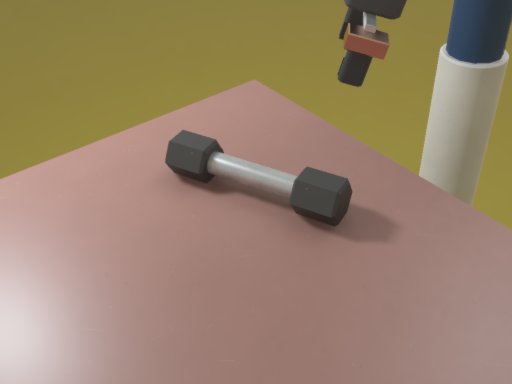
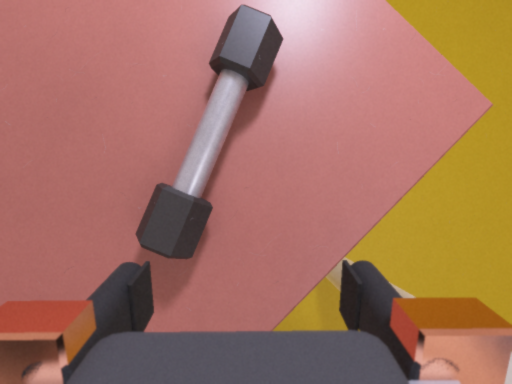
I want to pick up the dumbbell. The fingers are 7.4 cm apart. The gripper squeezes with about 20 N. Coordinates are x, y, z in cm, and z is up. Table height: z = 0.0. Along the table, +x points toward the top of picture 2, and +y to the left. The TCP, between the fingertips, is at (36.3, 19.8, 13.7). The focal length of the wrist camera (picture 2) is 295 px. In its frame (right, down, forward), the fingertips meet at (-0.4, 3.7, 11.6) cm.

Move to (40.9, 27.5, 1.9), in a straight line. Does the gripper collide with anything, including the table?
Yes

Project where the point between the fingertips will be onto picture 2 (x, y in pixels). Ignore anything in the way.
(154, 186)

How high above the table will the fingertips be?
1.9 cm
